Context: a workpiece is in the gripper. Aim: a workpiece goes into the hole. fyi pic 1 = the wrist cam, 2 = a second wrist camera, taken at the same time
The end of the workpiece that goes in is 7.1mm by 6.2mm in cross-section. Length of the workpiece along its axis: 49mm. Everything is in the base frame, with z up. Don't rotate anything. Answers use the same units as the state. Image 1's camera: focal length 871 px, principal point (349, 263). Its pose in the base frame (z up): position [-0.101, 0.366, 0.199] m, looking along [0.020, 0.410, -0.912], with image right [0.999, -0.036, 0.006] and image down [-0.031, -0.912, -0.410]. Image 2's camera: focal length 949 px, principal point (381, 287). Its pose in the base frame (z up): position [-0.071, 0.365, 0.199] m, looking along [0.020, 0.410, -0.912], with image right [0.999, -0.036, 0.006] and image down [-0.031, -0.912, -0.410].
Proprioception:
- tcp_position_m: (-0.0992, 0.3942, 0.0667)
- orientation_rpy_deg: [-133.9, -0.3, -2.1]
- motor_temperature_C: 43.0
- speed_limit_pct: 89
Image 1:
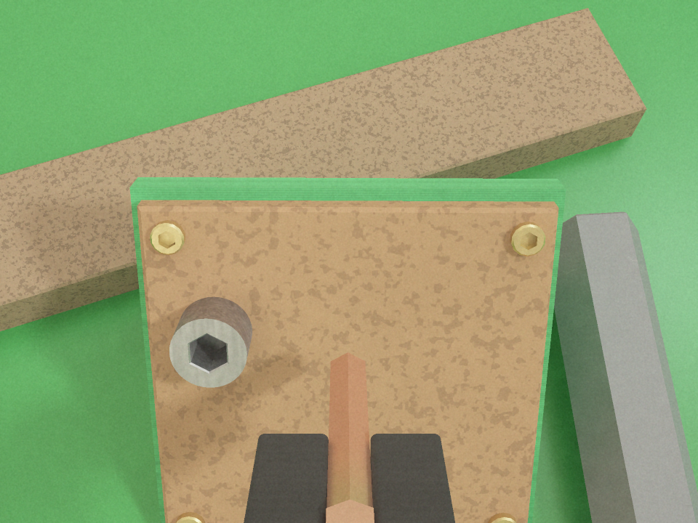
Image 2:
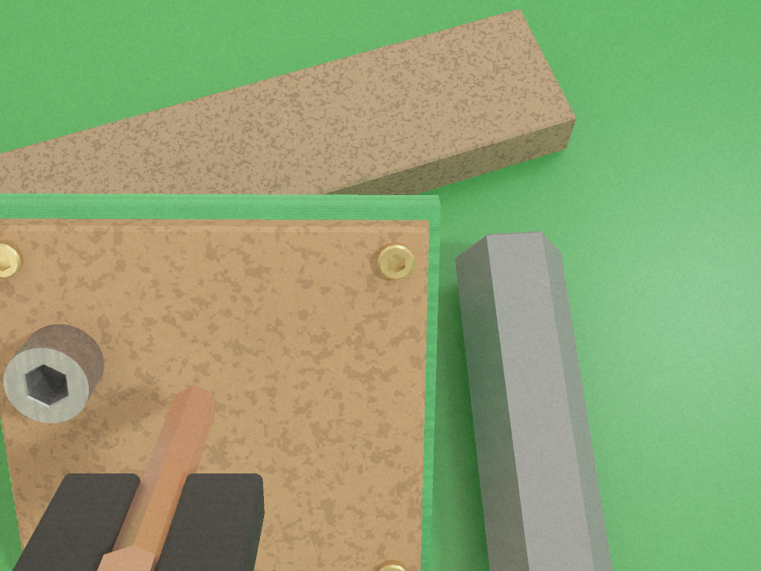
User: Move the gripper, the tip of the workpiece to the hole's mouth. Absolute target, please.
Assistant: (-0.1244, 0.3984, 0.0653)

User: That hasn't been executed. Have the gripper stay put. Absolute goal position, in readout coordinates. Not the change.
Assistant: (-0.0992, 0.3942, 0.0667)

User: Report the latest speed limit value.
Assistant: 89%
